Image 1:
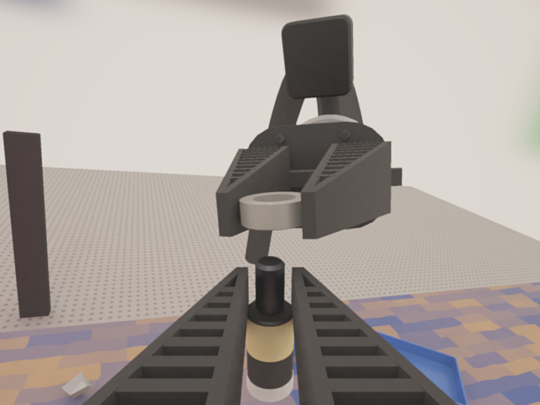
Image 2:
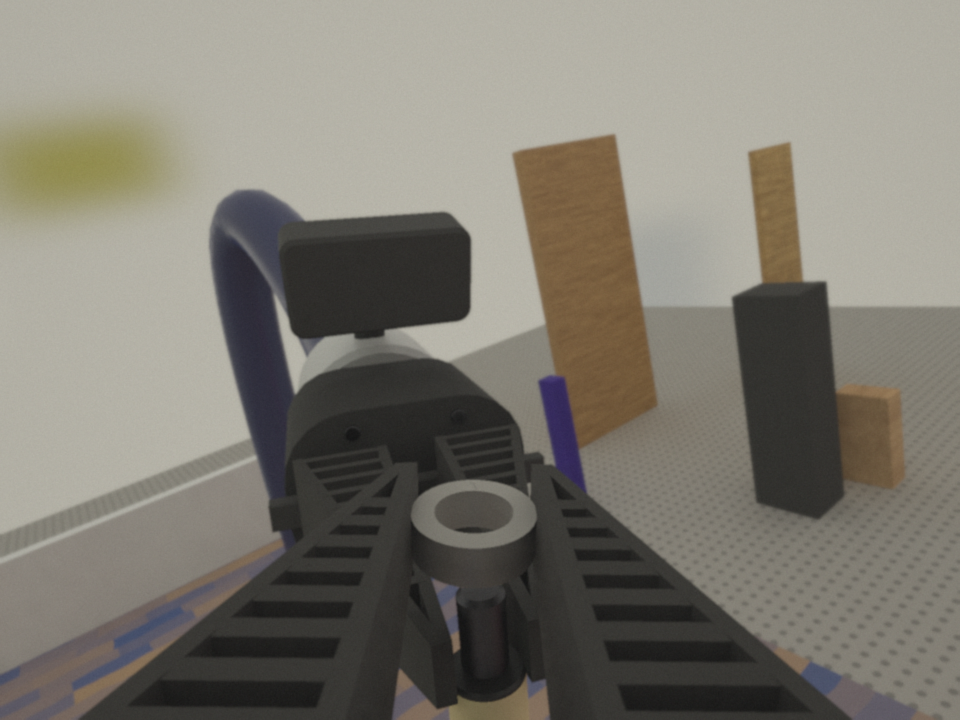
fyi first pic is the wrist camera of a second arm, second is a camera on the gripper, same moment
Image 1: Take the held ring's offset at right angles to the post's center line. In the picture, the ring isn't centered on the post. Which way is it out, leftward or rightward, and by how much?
Rightward, 2 mm
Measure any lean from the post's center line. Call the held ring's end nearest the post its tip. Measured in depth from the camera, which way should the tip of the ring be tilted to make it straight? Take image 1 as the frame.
Away from the camera
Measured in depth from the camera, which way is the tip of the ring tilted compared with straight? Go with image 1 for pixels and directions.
Toward the camera
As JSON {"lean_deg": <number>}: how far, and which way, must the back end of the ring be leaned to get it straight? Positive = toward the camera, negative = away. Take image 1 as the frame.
{"lean_deg": 5}
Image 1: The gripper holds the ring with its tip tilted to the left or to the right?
The tip is tilted to the right.
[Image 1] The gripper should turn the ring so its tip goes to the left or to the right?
So the tip goes to the left.
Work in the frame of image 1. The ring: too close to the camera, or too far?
Too far
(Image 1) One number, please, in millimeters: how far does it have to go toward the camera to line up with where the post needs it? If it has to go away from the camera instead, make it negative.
+5 mm
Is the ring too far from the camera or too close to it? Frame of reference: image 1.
Too far from the camera, by 5 mm.
